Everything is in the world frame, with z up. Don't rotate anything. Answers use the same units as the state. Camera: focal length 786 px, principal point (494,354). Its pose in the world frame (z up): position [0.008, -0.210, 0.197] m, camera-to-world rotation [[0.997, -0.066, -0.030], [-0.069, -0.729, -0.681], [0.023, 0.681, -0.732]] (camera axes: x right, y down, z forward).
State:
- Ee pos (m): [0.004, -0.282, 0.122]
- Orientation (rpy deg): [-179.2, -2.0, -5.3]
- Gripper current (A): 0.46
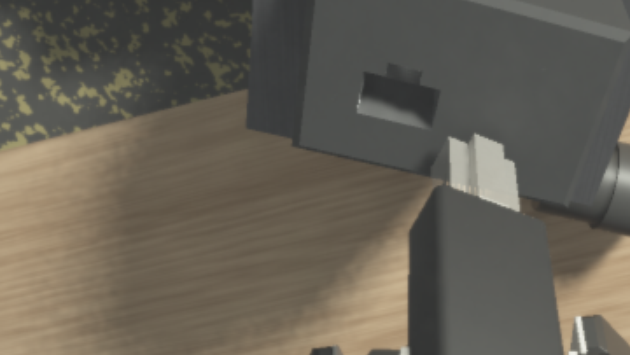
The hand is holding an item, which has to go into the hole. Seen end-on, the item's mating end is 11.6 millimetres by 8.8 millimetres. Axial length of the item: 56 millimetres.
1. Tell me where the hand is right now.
[0.004, -0.282, 0.122]
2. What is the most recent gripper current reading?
0.46 A
